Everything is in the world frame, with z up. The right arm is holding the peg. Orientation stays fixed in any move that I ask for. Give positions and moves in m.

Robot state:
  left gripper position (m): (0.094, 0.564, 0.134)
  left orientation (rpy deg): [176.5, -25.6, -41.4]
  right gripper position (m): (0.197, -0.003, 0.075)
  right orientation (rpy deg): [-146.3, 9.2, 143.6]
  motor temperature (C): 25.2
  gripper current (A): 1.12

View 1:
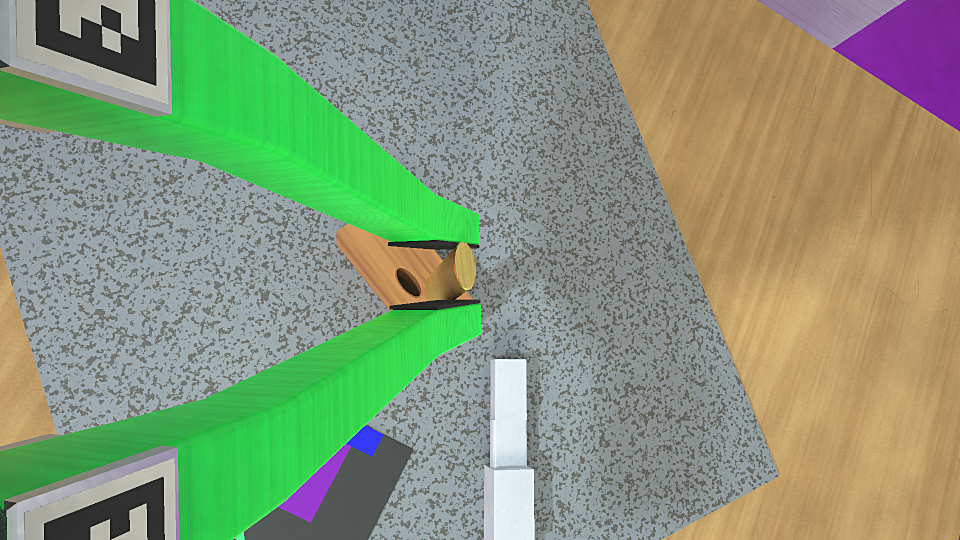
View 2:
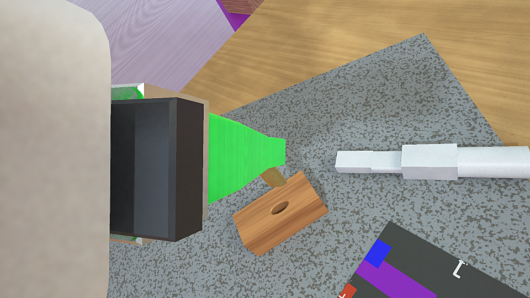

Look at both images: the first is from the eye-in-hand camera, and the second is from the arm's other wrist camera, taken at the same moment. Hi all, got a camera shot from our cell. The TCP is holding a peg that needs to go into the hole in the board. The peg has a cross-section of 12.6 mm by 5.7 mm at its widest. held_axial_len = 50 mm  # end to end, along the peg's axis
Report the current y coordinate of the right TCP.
-0.003
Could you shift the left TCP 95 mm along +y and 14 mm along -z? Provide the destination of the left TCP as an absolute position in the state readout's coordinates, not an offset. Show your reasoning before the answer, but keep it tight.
Now at (0.094, 0.564, 0.134)
Move by (0.000, 0.095, -0.014)
x: 0.094 + 0.000 = 0.094
y: 0.564 + 0.095 = 0.659
z: 0.134 - 0.014 = 0.120
Final answer: (0.094, 0.659, 0.120)
